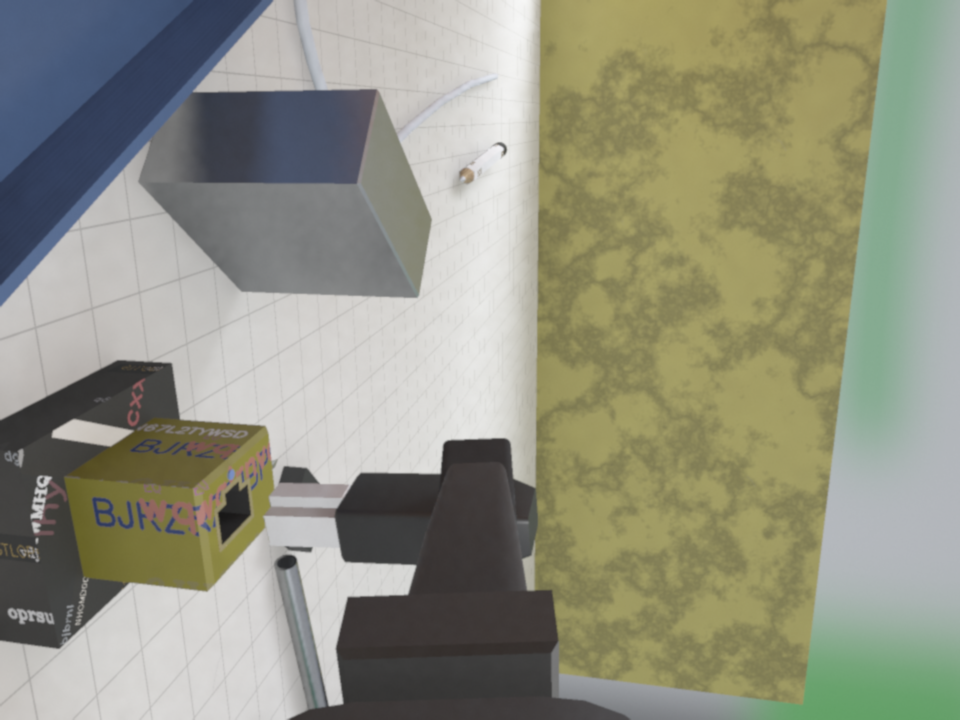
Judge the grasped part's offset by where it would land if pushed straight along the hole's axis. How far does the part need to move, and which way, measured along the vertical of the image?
0.7 mm toward the bottom

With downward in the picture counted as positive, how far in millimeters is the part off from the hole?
-0.7 mm

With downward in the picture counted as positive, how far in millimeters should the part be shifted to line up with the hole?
+0.7 mm

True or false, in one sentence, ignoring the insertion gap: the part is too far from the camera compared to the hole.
False, it is not too far from the camera.

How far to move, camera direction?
0.8 mm away from the camera.

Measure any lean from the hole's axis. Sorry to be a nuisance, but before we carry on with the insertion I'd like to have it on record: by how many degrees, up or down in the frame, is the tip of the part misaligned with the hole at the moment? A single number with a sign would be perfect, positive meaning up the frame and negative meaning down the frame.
-3°

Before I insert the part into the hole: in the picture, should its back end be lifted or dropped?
Dropped

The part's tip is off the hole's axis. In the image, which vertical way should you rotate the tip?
Up

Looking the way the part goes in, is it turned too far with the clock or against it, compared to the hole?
Against it

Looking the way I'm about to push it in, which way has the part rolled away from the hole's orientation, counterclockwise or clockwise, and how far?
Counterclockwise, 4°.

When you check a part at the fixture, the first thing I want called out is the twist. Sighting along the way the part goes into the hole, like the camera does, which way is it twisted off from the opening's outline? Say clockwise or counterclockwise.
counterclockwise
